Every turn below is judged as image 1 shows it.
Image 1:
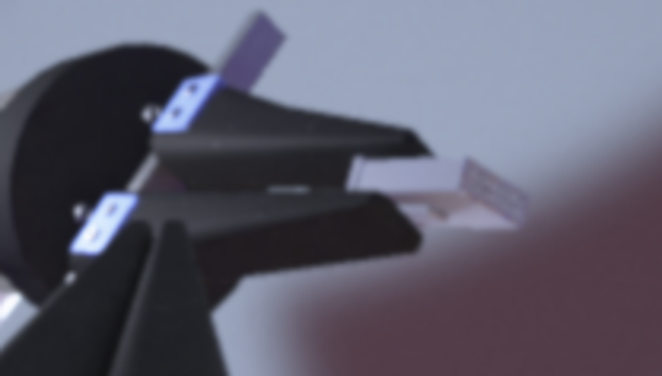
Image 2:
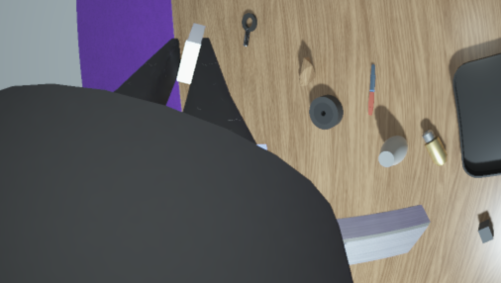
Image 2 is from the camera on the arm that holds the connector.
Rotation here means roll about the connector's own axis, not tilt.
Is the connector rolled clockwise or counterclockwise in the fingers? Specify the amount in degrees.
Counterclockwise, 17°
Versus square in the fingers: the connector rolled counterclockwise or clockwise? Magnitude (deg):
Counterclockwise, 17°
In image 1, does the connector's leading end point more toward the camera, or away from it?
Toward
